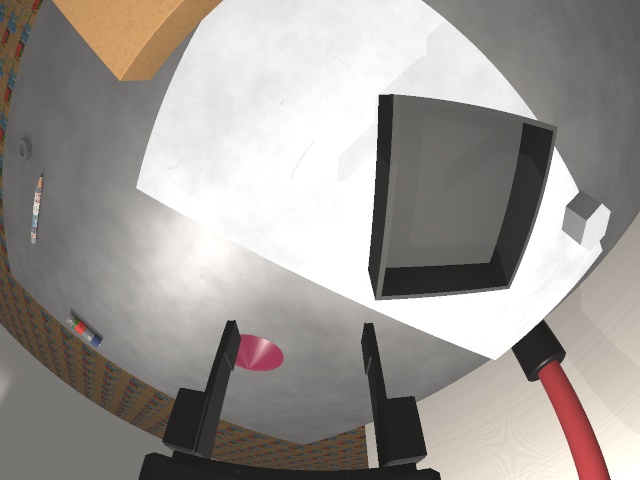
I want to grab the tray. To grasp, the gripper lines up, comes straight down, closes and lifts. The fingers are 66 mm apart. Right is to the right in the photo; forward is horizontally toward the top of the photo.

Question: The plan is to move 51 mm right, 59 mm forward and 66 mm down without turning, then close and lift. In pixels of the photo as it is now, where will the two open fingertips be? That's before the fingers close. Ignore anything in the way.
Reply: [331, 180] and [432, 184]

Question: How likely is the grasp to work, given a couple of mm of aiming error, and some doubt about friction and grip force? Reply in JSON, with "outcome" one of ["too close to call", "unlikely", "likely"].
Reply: {"outcome": "likely"}

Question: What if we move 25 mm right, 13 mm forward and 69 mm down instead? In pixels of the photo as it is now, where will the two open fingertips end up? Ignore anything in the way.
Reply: [293, 242] and [386, 243]

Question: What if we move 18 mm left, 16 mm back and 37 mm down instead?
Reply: [230, 302] and [327, 305]
